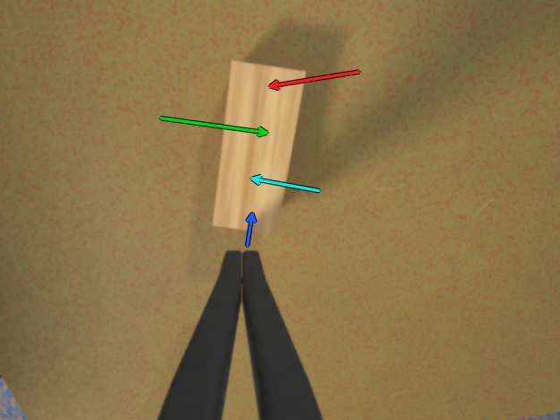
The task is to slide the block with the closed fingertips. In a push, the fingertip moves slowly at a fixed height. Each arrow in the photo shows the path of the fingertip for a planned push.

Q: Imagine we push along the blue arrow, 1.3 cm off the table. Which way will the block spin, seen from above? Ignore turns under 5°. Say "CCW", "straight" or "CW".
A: straight
